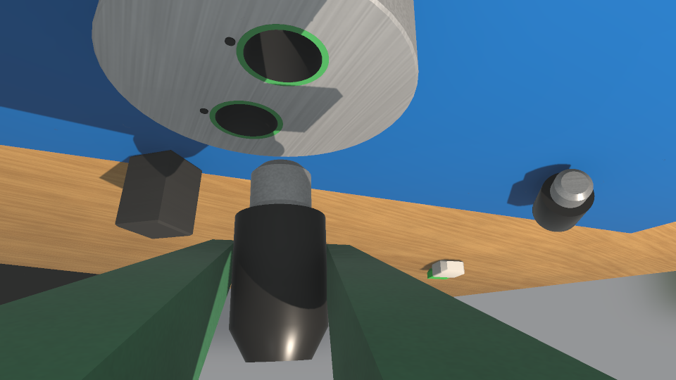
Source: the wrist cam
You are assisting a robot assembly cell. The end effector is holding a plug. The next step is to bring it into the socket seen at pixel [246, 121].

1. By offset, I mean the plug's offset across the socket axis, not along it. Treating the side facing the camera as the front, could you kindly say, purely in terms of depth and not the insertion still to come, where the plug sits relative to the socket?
Behind it
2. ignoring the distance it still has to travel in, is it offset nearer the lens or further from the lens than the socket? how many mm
further from the lens, 5 mm
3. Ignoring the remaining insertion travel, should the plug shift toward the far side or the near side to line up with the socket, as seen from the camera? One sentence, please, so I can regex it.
It should shift toward the near side.
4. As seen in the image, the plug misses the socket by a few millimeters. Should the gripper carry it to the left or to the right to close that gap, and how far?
To the left, 10 mm
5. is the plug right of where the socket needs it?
yes
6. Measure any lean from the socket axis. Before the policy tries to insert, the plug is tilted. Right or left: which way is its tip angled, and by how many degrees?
Left, 3 degrees
